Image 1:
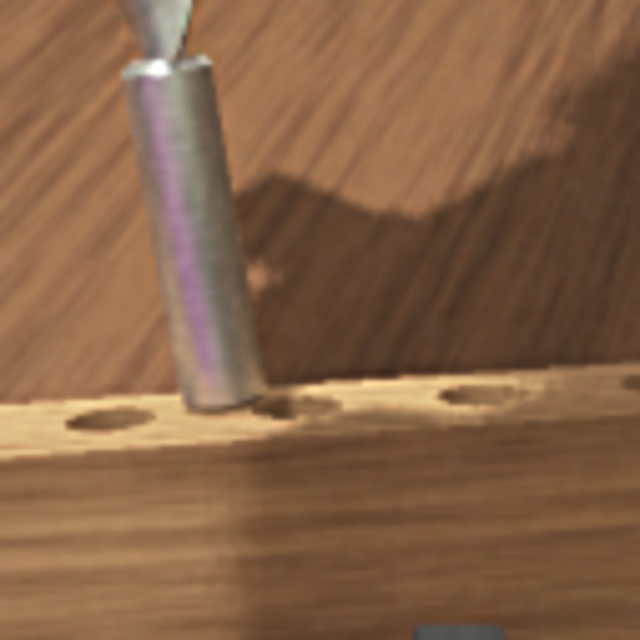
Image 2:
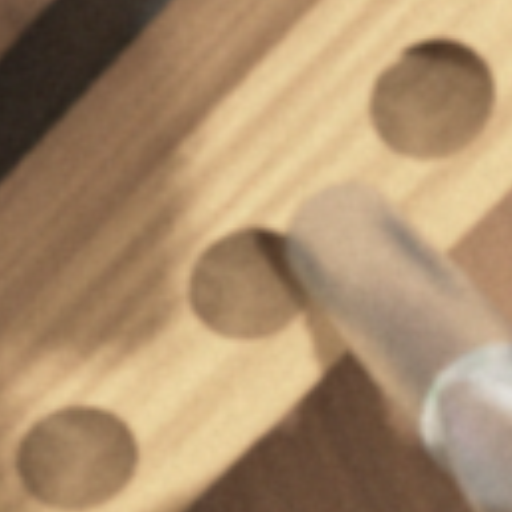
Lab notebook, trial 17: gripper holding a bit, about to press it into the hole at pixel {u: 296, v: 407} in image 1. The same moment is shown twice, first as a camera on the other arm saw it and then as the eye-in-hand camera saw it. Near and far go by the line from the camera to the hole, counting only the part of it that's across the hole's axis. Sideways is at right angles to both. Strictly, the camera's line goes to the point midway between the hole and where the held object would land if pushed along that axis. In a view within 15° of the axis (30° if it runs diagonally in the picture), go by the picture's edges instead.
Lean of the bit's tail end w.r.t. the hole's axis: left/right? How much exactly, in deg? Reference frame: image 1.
left, 5 deg
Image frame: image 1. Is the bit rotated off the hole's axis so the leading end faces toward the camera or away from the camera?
away
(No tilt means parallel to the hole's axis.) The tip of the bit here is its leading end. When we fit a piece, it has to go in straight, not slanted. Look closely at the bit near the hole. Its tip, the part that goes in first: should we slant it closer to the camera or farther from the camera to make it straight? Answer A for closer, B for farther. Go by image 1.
A
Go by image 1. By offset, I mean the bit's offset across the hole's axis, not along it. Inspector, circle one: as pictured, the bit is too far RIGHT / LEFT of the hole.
Left
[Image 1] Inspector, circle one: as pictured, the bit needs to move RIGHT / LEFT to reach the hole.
Right
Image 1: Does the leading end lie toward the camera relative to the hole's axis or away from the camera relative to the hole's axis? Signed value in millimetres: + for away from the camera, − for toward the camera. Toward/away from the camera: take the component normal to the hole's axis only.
+3
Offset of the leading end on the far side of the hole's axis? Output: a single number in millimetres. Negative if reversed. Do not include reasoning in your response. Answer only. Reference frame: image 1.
+3
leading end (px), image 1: x=225, y=402
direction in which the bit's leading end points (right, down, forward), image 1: [0.14, 0.94, 0.32]
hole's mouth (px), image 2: x=250, y=284
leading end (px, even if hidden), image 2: x=342, y=236
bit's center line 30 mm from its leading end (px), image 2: x=459, y=371
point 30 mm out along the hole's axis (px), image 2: x=334, y=466
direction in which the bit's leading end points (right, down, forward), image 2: [-0.18, -0.35, 0.92]
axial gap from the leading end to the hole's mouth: 1 mm
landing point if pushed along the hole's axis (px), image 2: x=341, y=233
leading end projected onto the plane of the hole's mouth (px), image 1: x=225, y=406
